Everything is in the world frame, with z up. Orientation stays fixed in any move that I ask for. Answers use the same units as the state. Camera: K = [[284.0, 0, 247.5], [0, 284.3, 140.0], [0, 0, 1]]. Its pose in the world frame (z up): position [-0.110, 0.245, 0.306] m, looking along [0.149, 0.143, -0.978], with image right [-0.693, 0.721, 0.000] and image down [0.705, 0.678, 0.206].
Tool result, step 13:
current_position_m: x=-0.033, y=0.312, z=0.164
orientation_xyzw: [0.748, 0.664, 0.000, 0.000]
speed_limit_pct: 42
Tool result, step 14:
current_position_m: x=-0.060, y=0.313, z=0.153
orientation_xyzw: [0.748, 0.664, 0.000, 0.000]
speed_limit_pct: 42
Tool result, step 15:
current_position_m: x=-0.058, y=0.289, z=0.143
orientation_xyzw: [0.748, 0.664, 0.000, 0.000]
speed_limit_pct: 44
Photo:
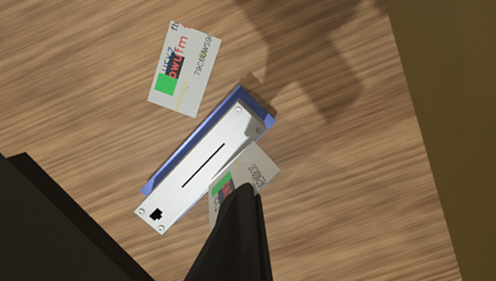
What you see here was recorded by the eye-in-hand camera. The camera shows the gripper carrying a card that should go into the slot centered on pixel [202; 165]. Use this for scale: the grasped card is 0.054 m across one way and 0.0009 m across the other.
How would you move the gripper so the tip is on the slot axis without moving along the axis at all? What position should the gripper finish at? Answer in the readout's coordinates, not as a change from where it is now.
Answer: x=-0.038, y=0.274, z=0.143

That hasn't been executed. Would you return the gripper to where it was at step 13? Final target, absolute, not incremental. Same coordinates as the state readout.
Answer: x=-0.033, y=0.312, z=0.164
